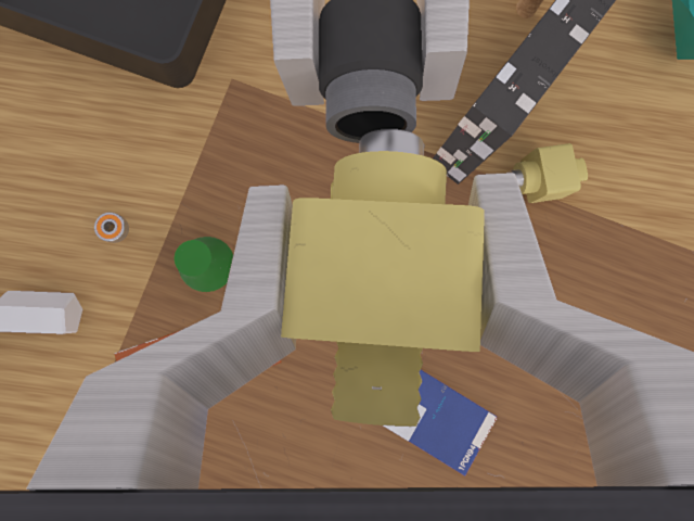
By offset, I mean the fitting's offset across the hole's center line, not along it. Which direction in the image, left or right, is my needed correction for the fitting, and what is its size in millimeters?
Left, 4.1 mm
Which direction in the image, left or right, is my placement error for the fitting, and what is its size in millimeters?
Right, 4.1 mm
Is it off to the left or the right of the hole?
right
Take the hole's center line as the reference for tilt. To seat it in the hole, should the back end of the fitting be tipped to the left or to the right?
right
